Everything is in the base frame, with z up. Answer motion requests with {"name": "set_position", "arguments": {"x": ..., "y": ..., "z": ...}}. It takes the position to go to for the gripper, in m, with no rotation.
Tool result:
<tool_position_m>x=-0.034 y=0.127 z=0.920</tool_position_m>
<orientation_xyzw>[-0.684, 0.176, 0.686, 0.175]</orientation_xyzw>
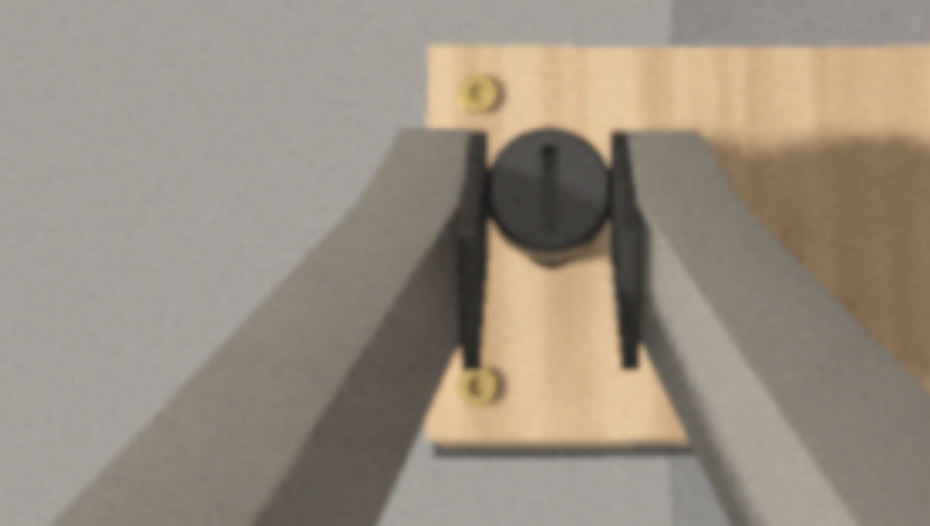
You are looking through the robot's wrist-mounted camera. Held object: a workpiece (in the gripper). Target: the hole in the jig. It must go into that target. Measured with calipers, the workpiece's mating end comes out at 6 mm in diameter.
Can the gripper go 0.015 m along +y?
{"name": "set_position", "arguments": {"x": -0.034, "y": 0.142, "z": 0.920}}
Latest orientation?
[-0.684, 0.176, 0.686, 0.175]
